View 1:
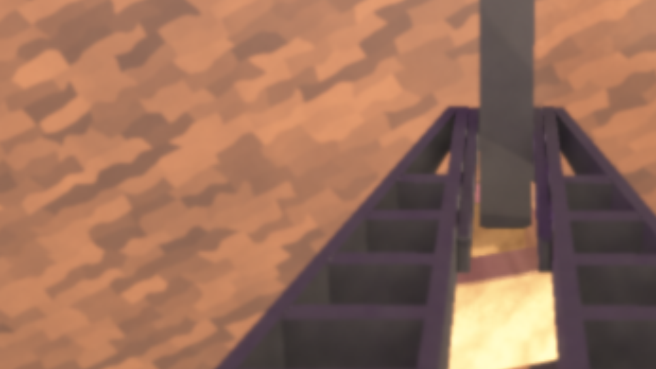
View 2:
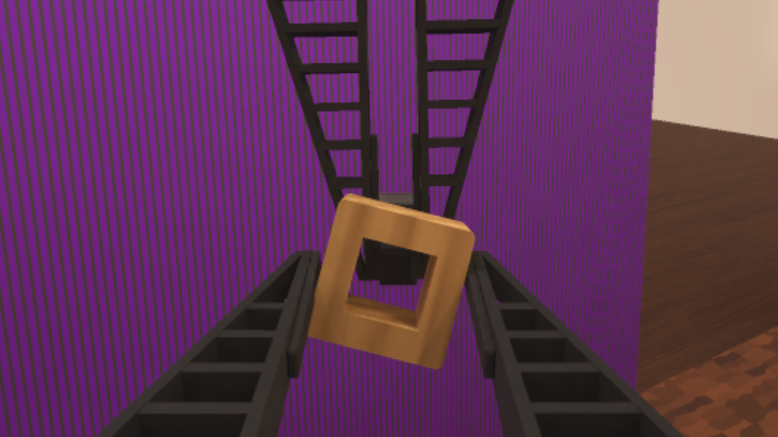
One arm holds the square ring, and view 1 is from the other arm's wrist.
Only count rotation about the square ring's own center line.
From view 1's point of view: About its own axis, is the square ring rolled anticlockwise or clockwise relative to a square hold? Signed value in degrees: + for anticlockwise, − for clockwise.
14
